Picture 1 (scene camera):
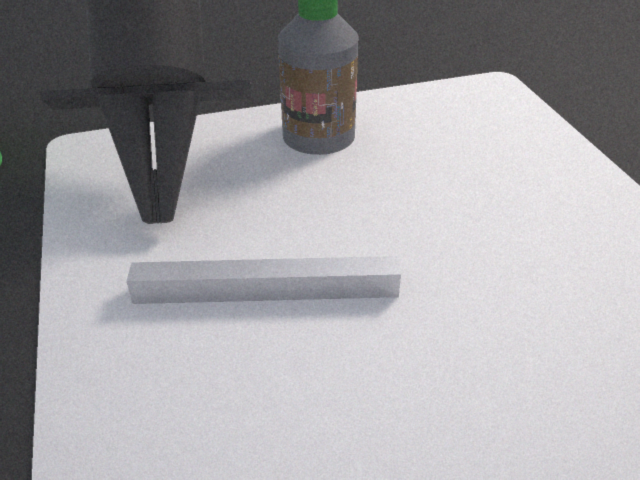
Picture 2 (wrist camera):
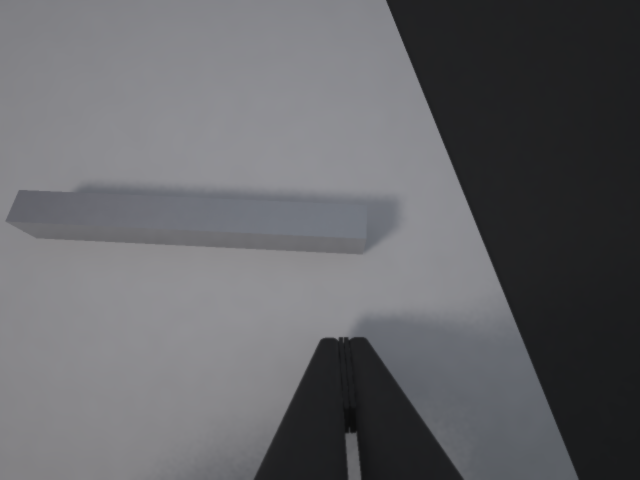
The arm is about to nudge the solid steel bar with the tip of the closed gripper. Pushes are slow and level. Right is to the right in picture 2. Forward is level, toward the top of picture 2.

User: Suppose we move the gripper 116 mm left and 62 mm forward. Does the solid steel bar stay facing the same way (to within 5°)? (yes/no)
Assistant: no

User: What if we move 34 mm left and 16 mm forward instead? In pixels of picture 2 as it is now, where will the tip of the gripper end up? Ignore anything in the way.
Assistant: (260, 307)

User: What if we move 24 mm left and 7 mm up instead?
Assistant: (280, 346)

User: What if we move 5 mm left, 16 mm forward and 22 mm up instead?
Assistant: (331, 294)

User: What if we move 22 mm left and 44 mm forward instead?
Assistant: (289, 243)

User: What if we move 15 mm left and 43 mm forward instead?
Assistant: (306, 246)
